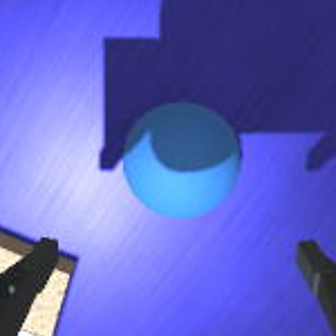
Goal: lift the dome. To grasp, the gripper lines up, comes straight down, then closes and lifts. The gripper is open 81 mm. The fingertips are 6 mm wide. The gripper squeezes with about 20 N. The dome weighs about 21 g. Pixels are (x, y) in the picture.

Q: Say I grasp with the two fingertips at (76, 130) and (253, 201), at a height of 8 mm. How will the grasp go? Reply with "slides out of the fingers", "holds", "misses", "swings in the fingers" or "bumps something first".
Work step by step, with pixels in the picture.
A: Way in: clear.
The fingers overlap it by 18 mm from their tips.
Width at the pads: 47 mm
Once gripped, the pads press on it about 25° from head-on.
Weight: about 21 g
Center of mass: (181, 166), 4 mm horizontally from the middle of where it's gripped
The pads can hold that.
Answer: holds
